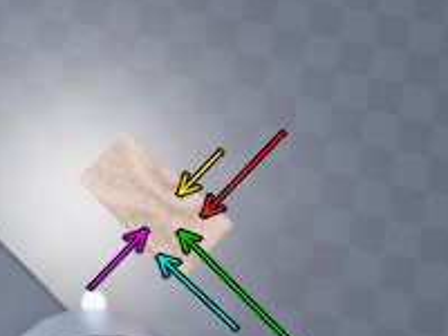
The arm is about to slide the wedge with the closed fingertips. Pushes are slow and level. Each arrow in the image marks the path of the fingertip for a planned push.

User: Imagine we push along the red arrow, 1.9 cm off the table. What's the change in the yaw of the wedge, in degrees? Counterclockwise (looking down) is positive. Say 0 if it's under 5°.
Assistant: -17
